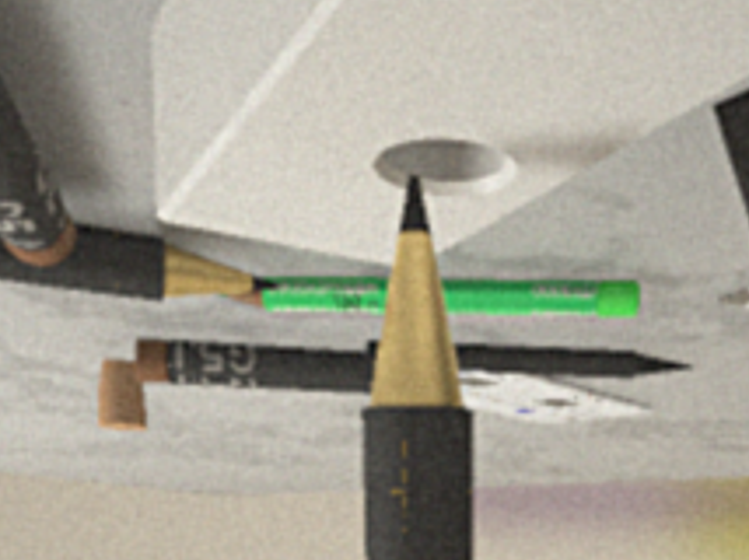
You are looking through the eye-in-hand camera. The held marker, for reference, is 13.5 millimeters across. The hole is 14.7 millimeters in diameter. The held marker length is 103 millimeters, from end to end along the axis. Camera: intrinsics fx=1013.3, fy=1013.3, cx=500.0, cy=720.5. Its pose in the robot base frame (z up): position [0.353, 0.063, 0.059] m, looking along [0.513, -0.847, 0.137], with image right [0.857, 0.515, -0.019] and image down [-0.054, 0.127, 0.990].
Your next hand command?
Swing the held marker's tail end 3° towards the camera, pivoting on its leading end. Move the held marker 3.7 mm right and 4.2 mm away from the camera. Then push it straight in.

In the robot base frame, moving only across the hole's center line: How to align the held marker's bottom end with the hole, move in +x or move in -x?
+x

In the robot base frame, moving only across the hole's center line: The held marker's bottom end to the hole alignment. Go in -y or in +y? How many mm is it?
-y, 2.1 mm

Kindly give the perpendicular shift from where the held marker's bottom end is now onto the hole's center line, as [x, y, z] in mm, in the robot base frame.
[5.2, -2.1, 0.0]

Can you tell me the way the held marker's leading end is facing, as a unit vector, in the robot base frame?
[-0.05, 0.04, -1.00]

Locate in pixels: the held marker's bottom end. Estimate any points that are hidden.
[413, 176]

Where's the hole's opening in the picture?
[445, 169]

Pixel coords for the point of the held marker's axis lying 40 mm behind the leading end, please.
[419, 528]

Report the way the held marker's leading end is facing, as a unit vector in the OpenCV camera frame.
[0.00, -0.98, -0.19]

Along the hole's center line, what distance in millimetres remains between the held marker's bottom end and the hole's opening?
2.5 mm

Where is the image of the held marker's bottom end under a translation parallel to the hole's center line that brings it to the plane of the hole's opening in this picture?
[414, 153]
